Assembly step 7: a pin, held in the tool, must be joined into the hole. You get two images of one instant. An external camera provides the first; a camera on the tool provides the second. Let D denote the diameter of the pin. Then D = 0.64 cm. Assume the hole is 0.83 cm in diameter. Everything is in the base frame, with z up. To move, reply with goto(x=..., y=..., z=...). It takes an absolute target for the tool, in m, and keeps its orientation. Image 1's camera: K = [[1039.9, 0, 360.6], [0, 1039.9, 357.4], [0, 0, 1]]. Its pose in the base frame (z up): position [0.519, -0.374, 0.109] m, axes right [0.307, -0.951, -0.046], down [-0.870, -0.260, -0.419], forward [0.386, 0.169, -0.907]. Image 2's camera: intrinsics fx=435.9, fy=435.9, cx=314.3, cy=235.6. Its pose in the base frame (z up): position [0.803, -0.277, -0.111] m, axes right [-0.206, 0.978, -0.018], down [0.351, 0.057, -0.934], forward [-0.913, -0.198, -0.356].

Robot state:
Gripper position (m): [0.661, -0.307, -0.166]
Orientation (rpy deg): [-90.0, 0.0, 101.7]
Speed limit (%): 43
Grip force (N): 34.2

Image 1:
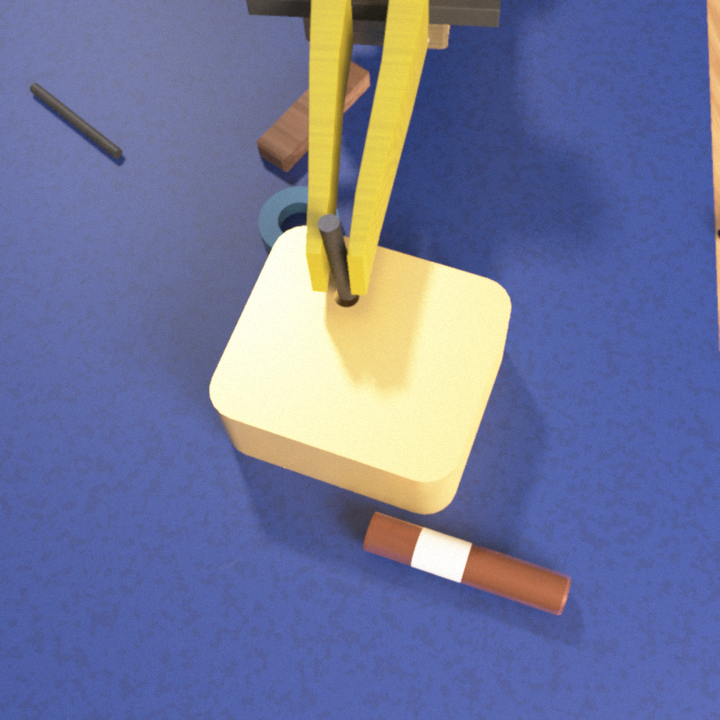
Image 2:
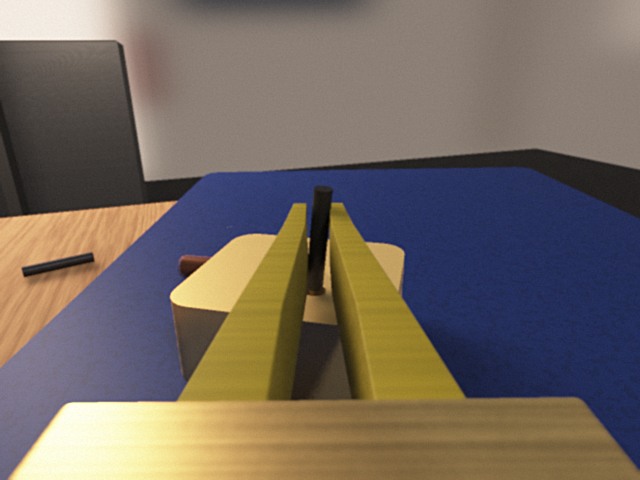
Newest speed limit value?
43%

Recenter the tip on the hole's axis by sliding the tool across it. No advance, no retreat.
goto(x=0.660, y=-0.307, z=-0.166)
